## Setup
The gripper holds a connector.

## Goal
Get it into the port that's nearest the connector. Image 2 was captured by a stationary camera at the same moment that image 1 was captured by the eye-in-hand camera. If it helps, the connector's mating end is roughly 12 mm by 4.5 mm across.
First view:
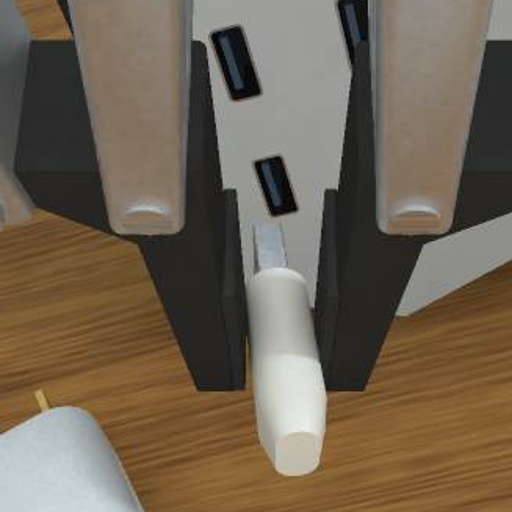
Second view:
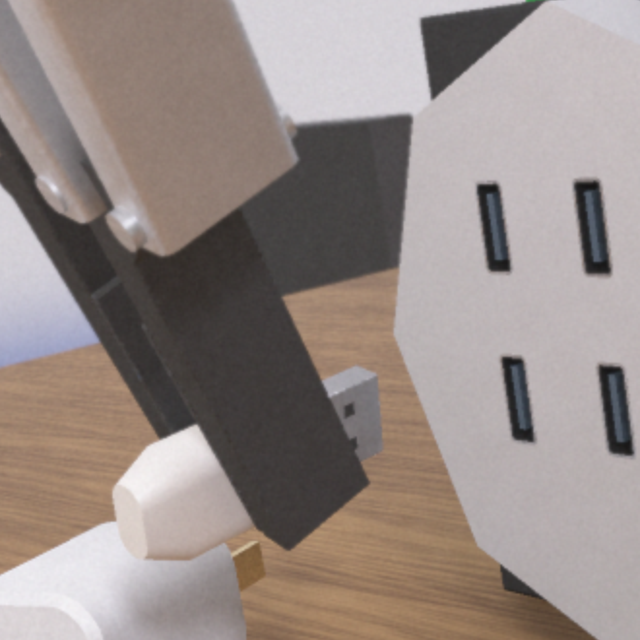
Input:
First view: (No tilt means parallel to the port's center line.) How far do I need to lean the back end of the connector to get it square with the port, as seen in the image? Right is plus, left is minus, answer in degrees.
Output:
-6°
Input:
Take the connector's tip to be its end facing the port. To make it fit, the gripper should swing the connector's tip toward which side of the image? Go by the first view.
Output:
Right
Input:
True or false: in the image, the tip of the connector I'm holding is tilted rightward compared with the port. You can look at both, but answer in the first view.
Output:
False
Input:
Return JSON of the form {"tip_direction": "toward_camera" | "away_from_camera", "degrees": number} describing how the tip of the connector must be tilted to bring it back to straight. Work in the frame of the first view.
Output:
{"tip_direction": "away_from_camera", "degrees": 5}
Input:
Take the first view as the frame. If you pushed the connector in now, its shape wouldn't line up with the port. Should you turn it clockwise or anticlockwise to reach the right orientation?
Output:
Turn it anticlockwise.
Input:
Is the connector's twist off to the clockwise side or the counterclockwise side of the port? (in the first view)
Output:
clockwise
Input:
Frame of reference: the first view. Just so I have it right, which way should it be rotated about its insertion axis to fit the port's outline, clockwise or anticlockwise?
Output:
Anticlockwise
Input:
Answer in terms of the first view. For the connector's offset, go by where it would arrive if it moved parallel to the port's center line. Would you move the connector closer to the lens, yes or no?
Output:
No
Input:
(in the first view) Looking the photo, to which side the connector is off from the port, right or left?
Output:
Left
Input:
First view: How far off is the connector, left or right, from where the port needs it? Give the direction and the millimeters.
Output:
1.5 mm left
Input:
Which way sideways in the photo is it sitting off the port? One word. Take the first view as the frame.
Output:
left
